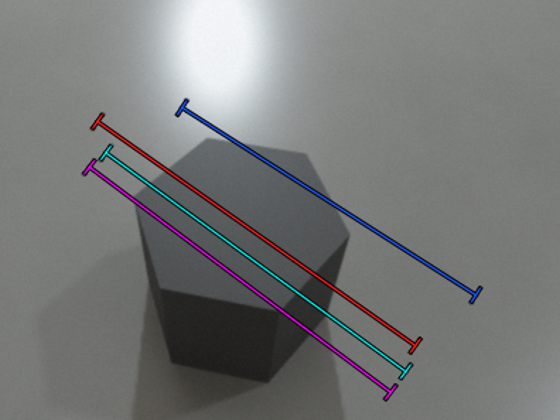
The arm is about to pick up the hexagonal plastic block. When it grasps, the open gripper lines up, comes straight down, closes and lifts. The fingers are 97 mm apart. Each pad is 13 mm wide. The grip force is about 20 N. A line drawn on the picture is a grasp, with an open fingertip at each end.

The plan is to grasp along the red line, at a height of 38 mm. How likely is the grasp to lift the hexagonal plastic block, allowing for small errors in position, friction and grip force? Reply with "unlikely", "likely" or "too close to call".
likely
